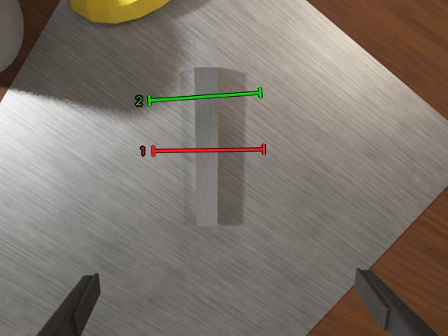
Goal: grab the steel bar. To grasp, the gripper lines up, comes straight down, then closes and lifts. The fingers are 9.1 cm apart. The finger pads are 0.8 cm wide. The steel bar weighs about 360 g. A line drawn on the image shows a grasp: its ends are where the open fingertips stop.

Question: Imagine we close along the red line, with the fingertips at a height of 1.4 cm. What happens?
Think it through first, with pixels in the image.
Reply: Open fingertips: (153, 151) and (263, 149)
Way in: clear.
The fingers overlap it by 0.5 cm from their tips.
Width at the pads: 1.7 cm
Once gripped, the pads press on it head-on.
Weight: about 360 g
Center of mass: (206, 148), 0.1 cm horizontally from the middle of where it's gripped
The pads can hold that.
Answer: It's held firmly, and lifts cleanly.
